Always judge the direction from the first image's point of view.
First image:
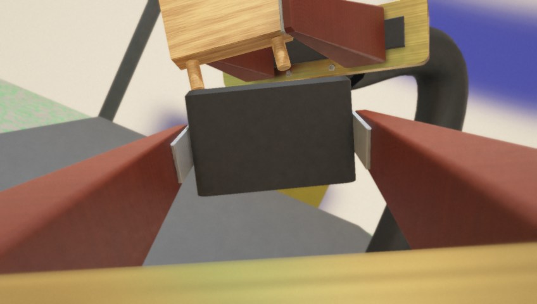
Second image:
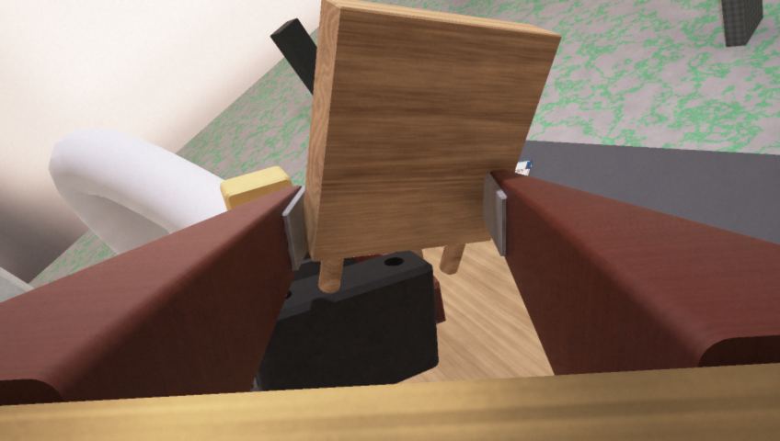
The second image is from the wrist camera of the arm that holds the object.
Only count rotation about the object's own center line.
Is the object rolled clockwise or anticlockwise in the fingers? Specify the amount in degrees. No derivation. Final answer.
Clockwise, 24°

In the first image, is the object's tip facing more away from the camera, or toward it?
Toward
